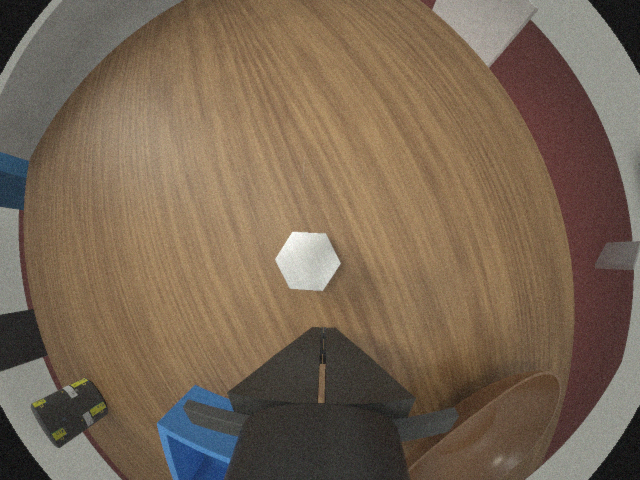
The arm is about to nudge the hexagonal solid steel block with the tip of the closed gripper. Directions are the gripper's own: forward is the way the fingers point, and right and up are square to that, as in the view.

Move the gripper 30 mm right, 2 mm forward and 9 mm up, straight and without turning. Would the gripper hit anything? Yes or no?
No
